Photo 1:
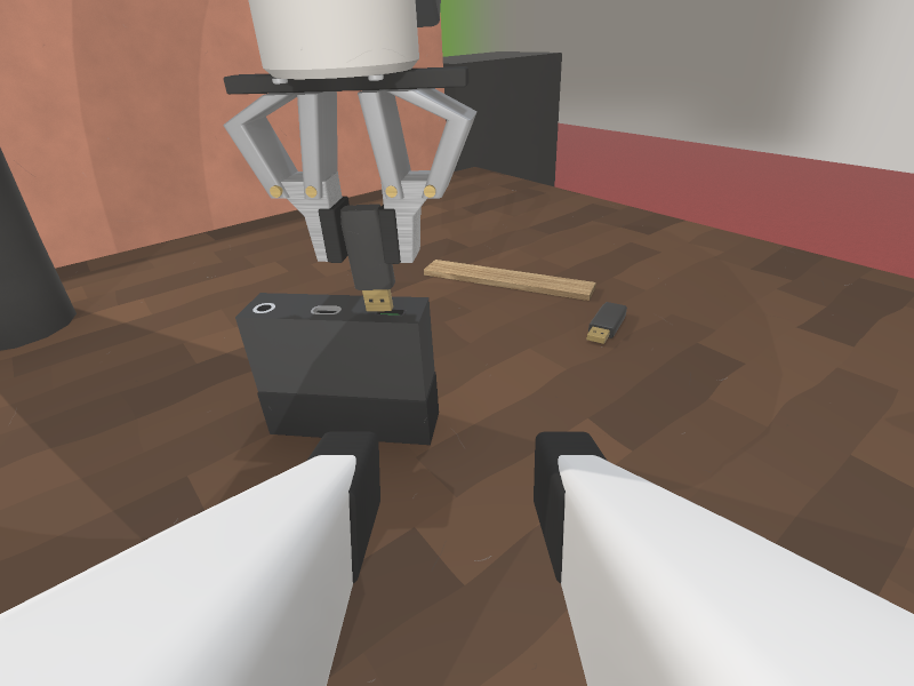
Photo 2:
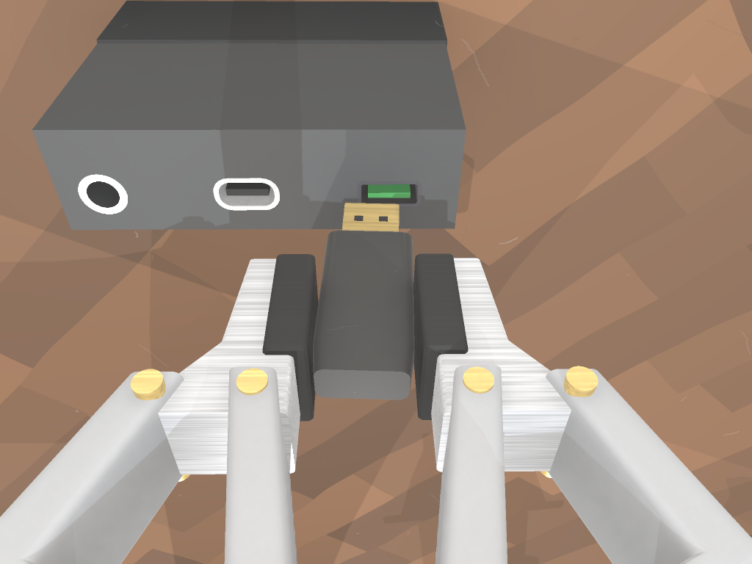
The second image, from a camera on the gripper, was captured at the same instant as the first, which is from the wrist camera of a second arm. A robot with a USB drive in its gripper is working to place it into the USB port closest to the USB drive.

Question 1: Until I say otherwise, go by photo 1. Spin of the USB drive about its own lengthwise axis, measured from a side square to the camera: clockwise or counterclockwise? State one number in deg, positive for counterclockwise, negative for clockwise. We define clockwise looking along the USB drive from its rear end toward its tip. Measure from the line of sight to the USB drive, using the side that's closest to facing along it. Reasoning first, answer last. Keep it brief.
Across its tip, its midline runs from (367, 309) to (392, 309)
Square to the camera, that would run from (367, 311) to (392, 306)
So it's rolled about 20° clockwise
=> -20
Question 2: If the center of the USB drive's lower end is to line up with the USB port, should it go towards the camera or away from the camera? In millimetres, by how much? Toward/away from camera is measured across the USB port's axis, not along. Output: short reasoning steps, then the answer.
Photo 1: tip at (380, 309), USB port at (390, 312)
Photo 2: tip at (371, 210), USB port at (389, 194)
Let g be the gap along the axis, d the offset away from photo 1's camera, and s the offset to the right in photo 1
s ≈ -4.5 mm
In photo 1 it looks 1.9 mm out along the axis: 0.88 g + 0.47 d = 1.9
In photo 2 it looks 3.5 mm out along the axis: 0.57 g - 0.8 d - 0.21 s = 3.5
Solving: g = 2.8 mm, d = -1.2 mm
=> away, 1.2 mm
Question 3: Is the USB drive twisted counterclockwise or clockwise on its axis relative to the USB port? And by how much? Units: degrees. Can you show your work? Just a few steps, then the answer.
Across its tip, its midline runs from (367, 309) to (392, 309)
Matched to the USB port, that would run from (367, 309) to (392, 309)
So it's rolled about 0°
=> 0°
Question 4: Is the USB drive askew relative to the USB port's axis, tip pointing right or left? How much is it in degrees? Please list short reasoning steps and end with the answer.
Tip at (380, 309)
30 mm back along its center line: (368, 248)
If it were straight, that would be at (371, 248)
The difference has a component of 3.3 px left
At about 2.32 px/mm, that's 3.3 / 2.32 = 1.4 mm
Its rear end leans asin(1.4 / 30) = 3° that way, so its tip points right
=> right, 3°
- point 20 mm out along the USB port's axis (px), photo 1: (385, 273)
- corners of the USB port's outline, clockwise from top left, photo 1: (378, 309), (404, 309), (402, 315), (375, 314)
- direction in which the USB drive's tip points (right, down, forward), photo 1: [0.09, 0.84, 0.54]
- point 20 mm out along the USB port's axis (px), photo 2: (392, 251)
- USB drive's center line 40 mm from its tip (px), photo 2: (364, 347)
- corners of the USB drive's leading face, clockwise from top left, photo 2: (344, 202), (399, 203), (398, 219), (345, 218)
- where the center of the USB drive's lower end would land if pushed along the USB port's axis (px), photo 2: (371, 203)
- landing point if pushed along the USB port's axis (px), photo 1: (380, 314)
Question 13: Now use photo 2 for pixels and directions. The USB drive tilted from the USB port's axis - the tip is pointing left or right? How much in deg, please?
right, 3°
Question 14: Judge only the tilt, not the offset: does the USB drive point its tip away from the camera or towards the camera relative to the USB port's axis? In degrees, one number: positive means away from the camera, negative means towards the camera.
-1
